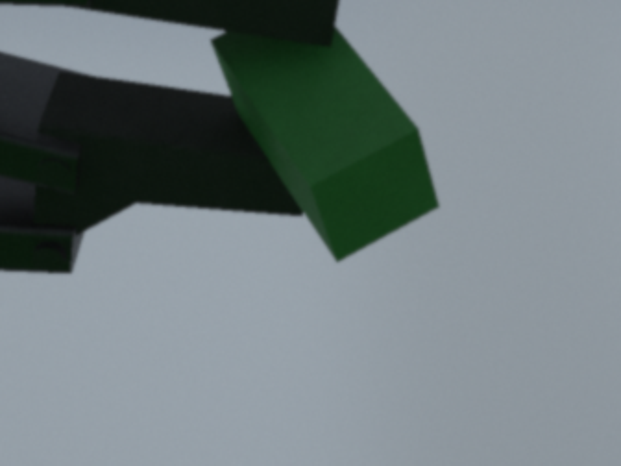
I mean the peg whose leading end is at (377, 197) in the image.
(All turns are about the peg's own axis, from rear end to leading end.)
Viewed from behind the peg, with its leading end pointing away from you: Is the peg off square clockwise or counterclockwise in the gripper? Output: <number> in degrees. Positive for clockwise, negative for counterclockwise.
24
